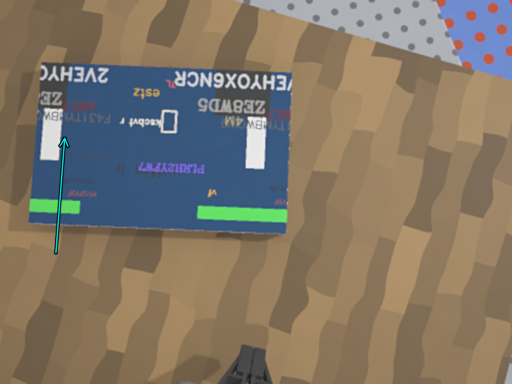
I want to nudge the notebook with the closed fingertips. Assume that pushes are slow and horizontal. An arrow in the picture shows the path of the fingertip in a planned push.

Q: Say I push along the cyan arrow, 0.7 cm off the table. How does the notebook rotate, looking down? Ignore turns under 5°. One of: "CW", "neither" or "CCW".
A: CW
